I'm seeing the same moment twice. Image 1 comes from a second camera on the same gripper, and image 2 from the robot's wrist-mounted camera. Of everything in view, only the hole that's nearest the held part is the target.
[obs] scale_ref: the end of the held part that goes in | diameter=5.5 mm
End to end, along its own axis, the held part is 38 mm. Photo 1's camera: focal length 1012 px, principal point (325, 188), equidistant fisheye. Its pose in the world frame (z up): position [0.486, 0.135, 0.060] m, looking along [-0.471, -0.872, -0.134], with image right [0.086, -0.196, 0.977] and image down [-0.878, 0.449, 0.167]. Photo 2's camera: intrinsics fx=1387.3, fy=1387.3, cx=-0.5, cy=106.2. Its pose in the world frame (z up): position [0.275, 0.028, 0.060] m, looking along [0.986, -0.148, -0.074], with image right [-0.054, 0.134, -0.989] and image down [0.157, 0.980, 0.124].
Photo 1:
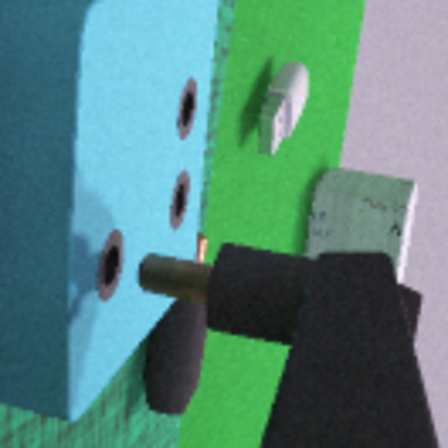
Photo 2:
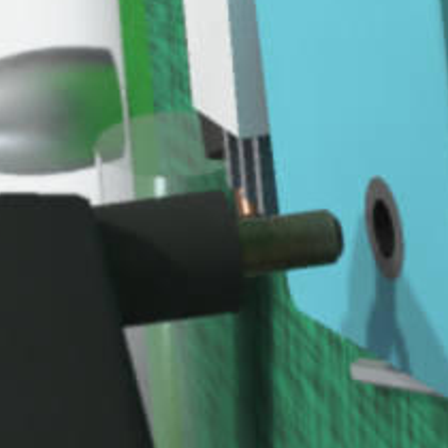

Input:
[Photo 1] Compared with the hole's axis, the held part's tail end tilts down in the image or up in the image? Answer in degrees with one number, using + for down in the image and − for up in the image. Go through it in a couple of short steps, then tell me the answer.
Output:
Tip at (142, 271)
30 mm back along its center line: (355, 312)
If it were straight, that would be at (355, 312)
The difference has a component of 0.1 px down in the image
At about 7.57 px/mm, that's 0.1 / 7.57 = 0.0 mm
Its tail end leans asin(0.0 / 30) = 0° that way
Answer: 0
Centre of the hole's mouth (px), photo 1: (111, 265)
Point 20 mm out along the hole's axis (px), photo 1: (249, 293)
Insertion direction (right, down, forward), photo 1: [-0.98, -0.17, 0.13]
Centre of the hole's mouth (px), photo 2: (383, 228)
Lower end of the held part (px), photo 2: (337, 235)
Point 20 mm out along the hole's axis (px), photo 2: (184, 255)
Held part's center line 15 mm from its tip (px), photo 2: (187, 255)
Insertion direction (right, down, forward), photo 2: [0.99, -0.12, 0.07]
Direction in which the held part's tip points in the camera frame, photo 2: [0.99, -0.12, 0.07]
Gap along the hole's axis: 4.7 mm
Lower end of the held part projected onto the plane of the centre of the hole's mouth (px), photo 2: (383, 229)
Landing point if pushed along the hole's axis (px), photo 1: (110, 264)
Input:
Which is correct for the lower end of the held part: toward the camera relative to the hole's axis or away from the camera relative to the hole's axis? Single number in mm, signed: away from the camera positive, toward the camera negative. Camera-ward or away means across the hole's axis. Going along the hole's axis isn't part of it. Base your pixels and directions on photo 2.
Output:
+0.2
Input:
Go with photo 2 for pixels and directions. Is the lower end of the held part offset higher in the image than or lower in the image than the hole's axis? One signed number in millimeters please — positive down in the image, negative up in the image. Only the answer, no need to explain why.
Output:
+0.1
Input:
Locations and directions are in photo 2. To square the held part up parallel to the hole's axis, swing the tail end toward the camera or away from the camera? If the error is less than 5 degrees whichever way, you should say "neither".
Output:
neither
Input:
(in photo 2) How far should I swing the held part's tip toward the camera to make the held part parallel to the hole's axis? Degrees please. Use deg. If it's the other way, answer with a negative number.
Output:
0
